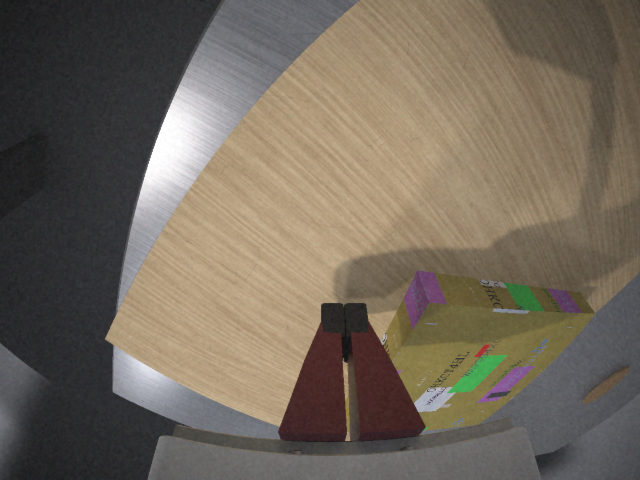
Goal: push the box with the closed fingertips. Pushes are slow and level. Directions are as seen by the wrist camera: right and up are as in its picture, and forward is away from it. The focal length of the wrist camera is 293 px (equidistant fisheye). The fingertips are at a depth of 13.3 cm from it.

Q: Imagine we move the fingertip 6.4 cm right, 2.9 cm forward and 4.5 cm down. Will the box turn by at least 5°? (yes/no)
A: no
